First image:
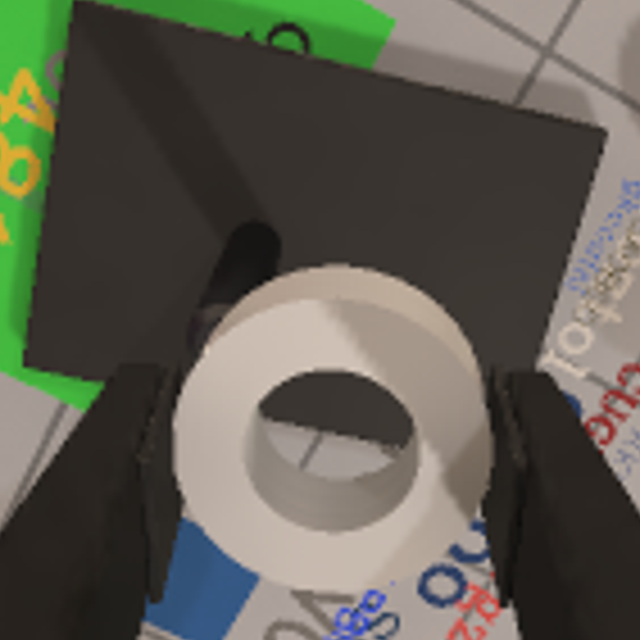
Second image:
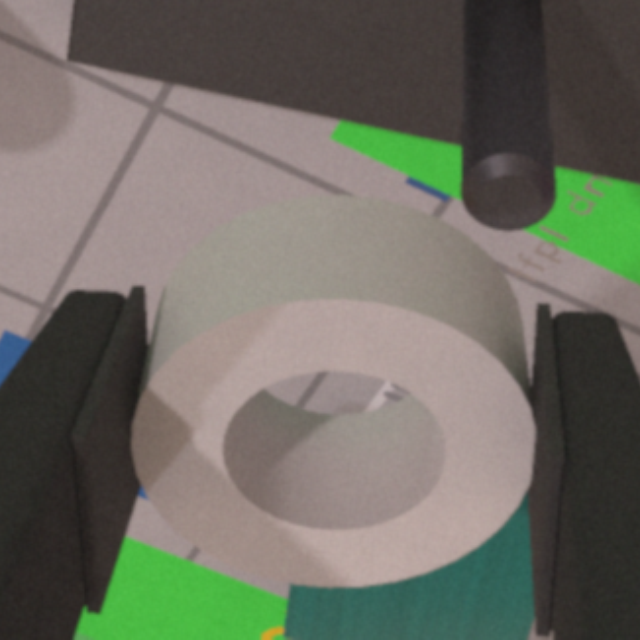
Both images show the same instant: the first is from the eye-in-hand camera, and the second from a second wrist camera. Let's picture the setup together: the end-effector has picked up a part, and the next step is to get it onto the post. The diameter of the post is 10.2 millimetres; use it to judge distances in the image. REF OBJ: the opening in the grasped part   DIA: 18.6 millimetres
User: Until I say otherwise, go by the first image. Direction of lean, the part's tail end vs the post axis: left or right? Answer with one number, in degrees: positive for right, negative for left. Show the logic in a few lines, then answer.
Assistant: Leading end at [338, 406]
10 mm back along its center line: [333, 440]
If it were straight, that would be at [338, 440]
The difference has a component of 5.0 px left
At about 9.28 px/mm, that's 5.0 / 9.28 = 0.5 mm
Its tail end leans asin(0.5 / 10) = 3° that way, so its leading end points right
So: -3
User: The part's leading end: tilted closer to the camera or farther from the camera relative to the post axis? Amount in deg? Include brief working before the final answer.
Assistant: Leading end at [338, 406]
10 mm back along its center line: [333, 440]
If it were straight, that would be at [338, 440]
The difference has a component of 1.0 px farther from the camera
At about 8.59 px/mm, that's 1.0 / 8.59 = 0.1 mm
Its tail end leans asin(0.1 / 10) = 1° that way, so its leading end points closer to the camera
So: closer, 1°
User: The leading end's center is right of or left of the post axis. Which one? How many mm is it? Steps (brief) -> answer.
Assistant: Leading end at [338, 406], post at [221, 343]
Gap along the axis ≈ 22.0 mm
Pushed straight on, it lands at [339, 347]
Its miss has a component of 116.5 px right
Scale that way ≈ 7.41 px/mm
Offset = 116.5 / 7.41 = 15.7 mm
So: right, 15.7 mm
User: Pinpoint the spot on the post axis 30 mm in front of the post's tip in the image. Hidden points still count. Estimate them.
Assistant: [192, 428]
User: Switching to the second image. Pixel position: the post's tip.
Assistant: [509, 202]
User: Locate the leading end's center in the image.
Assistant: [339, 341]
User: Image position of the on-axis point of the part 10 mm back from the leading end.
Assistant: [336, 422]
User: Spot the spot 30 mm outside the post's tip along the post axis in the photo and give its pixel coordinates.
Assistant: [515, 415]
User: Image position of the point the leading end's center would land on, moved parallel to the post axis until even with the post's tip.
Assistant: [357, 194]
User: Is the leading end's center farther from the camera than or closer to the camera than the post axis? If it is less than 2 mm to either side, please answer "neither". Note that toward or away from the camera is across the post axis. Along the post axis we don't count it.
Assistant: neither
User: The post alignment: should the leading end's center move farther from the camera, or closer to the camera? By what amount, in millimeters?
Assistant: farther, 0.1 mm
